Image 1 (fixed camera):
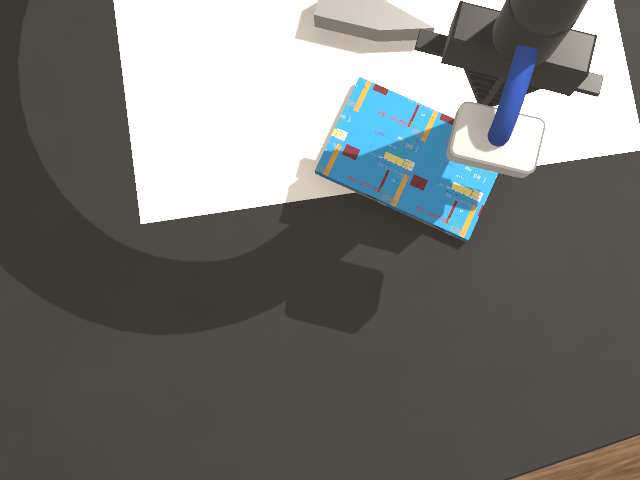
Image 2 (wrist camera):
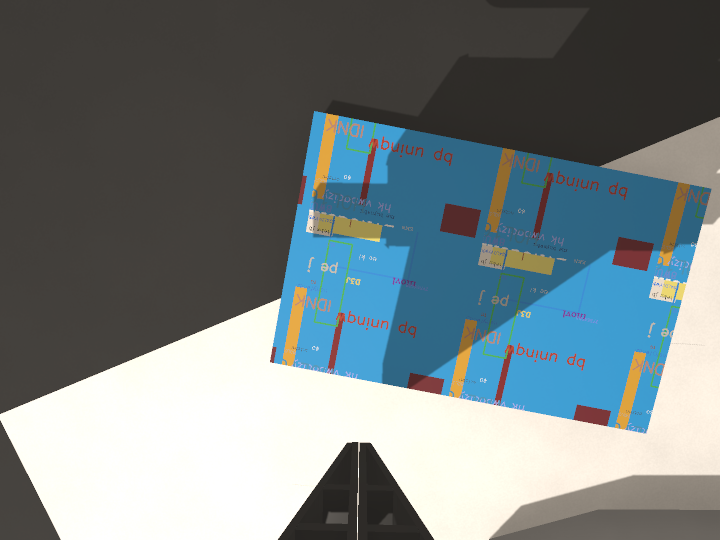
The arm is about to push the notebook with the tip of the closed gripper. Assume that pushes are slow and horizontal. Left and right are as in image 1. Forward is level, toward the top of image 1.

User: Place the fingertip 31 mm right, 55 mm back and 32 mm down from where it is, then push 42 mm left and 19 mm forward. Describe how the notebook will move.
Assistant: It slides, and turns counterclockwise by about 10° (seen from above).
